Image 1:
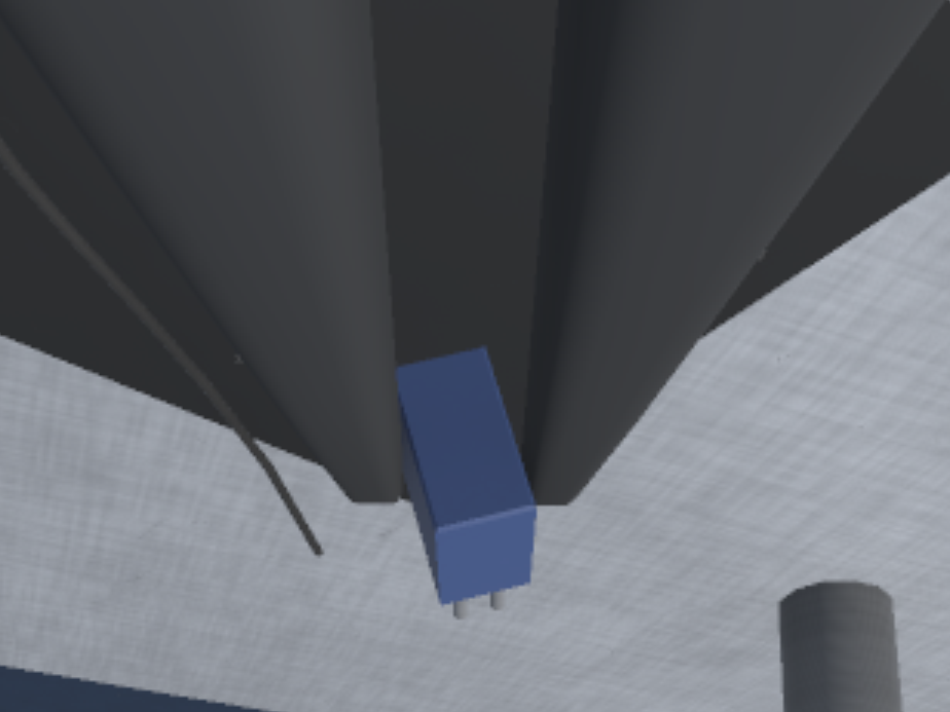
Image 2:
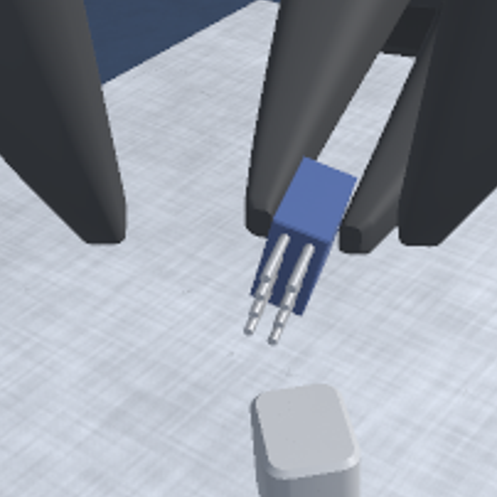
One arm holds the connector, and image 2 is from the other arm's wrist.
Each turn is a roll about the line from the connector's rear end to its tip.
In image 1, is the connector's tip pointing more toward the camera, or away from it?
Away

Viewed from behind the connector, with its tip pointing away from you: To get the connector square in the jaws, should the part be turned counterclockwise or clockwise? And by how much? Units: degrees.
15 degrees clockwise
